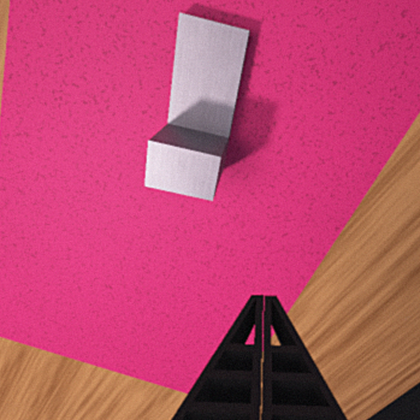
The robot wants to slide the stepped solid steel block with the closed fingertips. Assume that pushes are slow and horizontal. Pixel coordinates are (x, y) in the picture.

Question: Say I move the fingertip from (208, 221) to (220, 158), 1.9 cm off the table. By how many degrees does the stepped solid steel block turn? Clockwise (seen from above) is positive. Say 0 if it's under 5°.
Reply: -15
